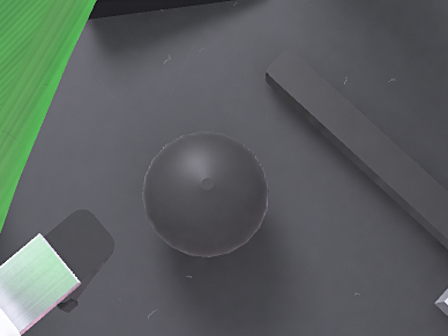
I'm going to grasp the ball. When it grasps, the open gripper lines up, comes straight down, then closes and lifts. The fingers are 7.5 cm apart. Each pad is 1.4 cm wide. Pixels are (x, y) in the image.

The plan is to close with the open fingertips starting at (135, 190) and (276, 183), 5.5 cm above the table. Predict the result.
It slips out of the fingers as they lift.
